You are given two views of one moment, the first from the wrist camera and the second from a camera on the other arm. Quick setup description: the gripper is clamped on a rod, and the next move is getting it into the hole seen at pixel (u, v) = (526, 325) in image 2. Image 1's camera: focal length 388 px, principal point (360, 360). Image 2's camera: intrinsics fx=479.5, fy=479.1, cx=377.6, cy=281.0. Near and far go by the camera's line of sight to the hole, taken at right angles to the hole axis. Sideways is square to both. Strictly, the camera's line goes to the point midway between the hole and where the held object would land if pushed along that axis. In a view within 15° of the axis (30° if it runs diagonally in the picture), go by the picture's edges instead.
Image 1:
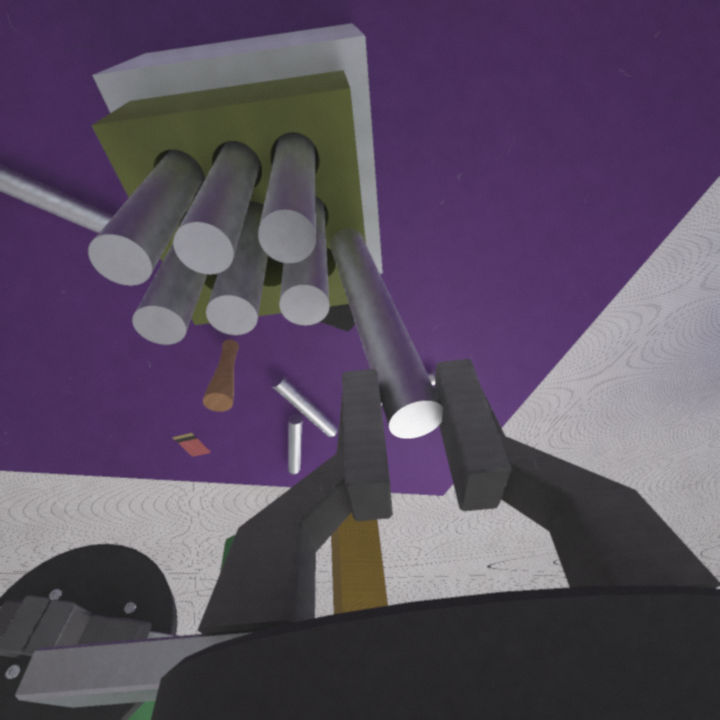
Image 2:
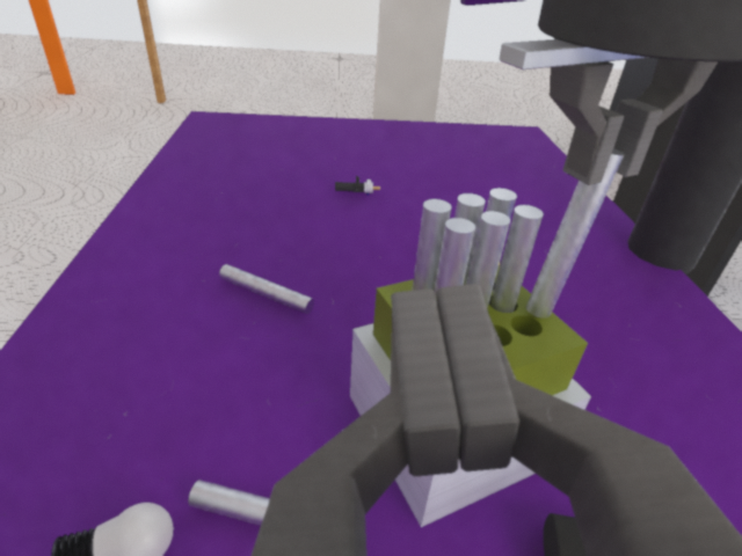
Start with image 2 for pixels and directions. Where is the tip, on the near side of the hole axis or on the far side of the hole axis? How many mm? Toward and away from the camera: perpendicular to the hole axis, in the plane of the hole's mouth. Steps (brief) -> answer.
Image 2: tip at (538, 310), hole at (526, 325)
Image 1: tip at (347, 244), hole at (316, 262)
Let g be the gap along the axis, d the offset away from image 2's camera, and s the offset to the right in image 2
s ≈ 3.1 mm
In image 2 it looks 9.7 mm out along the axis: 0.79 g + 0.61 d = 9.7
In image 1 it looks -7.2 mm out along the axis: 0.5 g - 0.65 d + 0.58 s = -7.2
Solving: g = 1.0 mm, d = 14.6 mm
Answer: Far side, 14.6 mm
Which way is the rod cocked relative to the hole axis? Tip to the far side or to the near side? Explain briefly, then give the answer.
If it were straight, the rod would be seen about 54° from end-on
It's seen about 60° from end-on
Its tail end leans 60 - 54 = 6° to the far side, so its tip points to the near side
Answer: Near side
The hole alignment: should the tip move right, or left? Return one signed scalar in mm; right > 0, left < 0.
-3.1
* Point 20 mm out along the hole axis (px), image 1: (316, 290)
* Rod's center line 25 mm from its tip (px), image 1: (360, 277)
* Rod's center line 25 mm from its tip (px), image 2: (555, 271)
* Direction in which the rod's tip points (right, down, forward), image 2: [-0.17, 0.83, 0.54]
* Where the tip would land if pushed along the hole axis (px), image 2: (537, 311)
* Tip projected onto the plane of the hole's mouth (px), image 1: (346, 243)
